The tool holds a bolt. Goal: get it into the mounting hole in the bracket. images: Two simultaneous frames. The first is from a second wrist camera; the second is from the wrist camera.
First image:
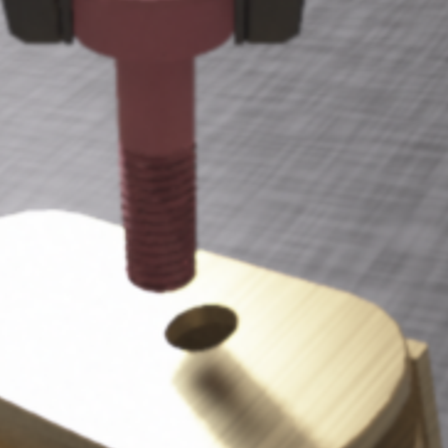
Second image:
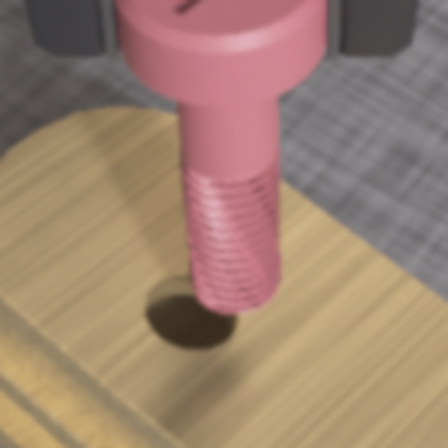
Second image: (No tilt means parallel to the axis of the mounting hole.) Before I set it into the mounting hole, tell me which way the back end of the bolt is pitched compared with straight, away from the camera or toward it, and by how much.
Toward the camera by 2°
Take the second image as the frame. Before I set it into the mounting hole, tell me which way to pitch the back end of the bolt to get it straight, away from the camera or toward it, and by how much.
Away from the camera by 2°
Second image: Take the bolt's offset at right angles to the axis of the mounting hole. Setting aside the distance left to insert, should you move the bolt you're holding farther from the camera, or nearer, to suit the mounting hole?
Farther
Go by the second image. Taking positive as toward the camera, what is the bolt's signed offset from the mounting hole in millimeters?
+1.0 mm
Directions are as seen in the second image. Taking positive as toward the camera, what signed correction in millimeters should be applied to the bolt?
-1.0 mm
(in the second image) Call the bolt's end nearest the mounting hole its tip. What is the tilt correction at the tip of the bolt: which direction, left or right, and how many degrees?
Left, 12°
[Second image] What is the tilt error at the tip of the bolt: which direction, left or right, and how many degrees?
Right, 12°
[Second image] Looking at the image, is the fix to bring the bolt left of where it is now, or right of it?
The fix is to bring it left.
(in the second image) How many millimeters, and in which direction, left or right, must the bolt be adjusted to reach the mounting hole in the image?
3.8 mm, left
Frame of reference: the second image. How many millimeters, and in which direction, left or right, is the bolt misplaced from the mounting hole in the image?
3.8 mm, right
